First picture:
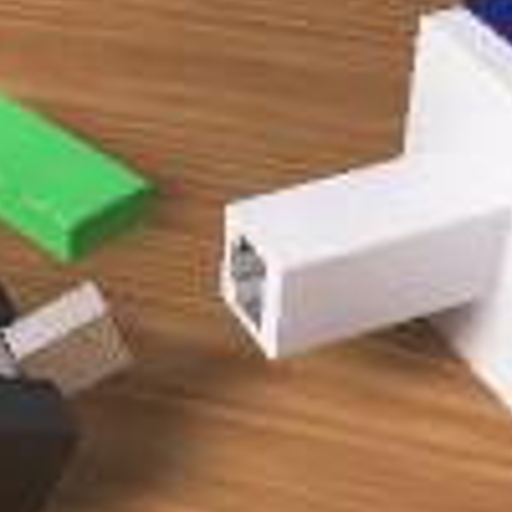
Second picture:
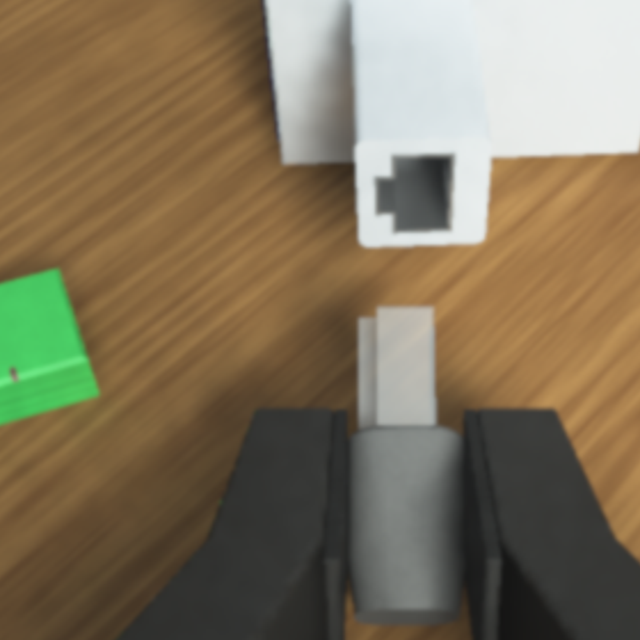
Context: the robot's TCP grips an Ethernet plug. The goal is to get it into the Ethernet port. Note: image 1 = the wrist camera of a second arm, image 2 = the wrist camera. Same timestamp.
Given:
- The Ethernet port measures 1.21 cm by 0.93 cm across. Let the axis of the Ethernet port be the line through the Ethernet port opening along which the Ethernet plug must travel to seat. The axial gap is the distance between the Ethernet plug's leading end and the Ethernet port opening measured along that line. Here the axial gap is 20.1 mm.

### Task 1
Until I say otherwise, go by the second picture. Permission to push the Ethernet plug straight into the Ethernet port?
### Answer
Not yet. Swing the Ethernet plug's rear end 3° right and 20° to the near side, pivoting on its tip. Move the Ethernet plug 3.4 mm right and 2.7 mm to the near side. Then push it straight in.
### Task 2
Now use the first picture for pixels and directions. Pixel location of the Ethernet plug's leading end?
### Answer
[113, 320]
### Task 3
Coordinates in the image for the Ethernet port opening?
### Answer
[250, 282]
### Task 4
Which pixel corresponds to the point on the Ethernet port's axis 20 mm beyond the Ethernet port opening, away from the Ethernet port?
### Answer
[123, 318]
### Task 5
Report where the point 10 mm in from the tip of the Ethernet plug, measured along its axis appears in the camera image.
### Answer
[52, 354]
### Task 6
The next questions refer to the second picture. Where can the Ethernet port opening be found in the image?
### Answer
[422, 194]
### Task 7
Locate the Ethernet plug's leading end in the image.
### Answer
[404, 324]
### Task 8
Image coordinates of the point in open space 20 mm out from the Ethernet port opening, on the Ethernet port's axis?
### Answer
[431, 306]
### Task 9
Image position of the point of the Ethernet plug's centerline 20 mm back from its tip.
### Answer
[405, 482]
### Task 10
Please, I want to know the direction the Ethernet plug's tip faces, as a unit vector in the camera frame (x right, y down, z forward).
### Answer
[0.00, -0.96, 0.26]
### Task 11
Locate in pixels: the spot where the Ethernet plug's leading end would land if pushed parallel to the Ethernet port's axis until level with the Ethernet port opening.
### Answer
[397, 212]
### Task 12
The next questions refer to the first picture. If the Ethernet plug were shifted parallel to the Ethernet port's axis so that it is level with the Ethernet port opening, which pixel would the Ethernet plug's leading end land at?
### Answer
[239, 285]
